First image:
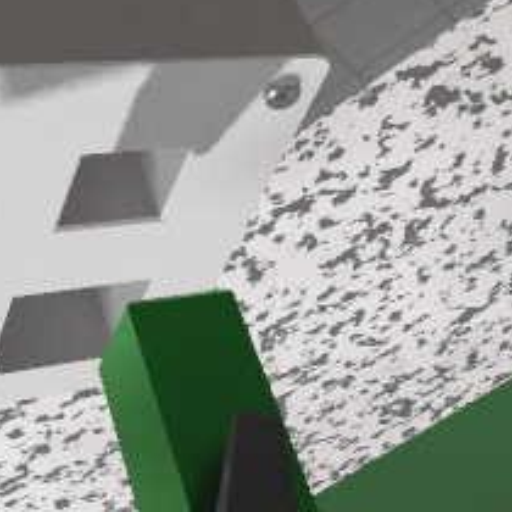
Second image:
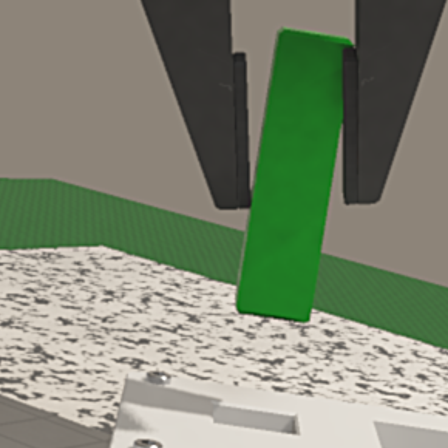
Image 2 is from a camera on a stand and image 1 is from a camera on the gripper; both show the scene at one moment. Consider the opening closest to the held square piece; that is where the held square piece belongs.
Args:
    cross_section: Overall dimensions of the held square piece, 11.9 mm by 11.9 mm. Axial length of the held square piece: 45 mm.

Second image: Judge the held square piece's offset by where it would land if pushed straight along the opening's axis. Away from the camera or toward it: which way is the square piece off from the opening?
toward
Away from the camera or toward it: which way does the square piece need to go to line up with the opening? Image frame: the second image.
away
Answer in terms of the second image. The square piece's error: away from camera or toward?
Toward the camera.
